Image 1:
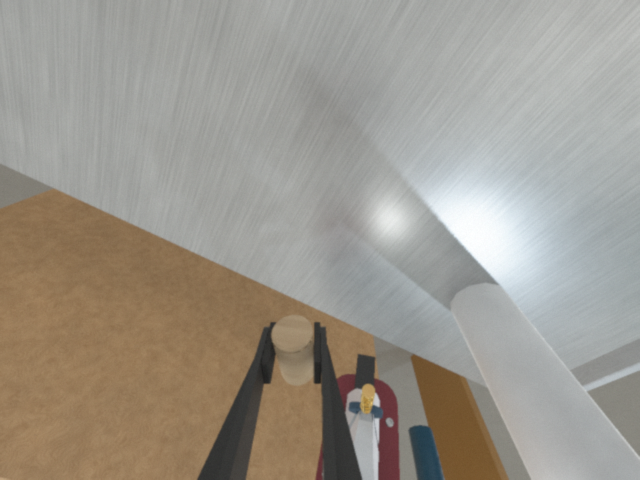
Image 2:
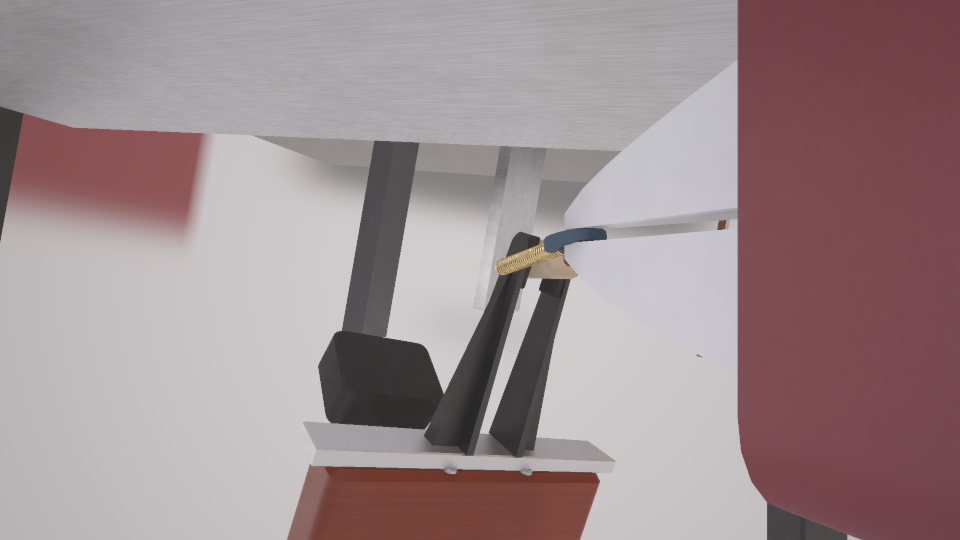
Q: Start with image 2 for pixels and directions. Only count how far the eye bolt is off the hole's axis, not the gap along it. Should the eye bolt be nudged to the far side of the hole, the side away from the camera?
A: Yes

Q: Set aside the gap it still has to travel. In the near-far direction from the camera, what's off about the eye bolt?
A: It's too near the camera.

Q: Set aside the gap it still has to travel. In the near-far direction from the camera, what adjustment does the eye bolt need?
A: Move it farther from the camera.

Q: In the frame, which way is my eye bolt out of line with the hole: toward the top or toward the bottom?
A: bottom

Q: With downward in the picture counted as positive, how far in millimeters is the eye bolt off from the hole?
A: +3 mm

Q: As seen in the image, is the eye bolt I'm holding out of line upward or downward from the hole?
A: downward

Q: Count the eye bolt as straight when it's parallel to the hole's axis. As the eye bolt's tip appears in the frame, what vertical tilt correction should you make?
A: Tip tilted up
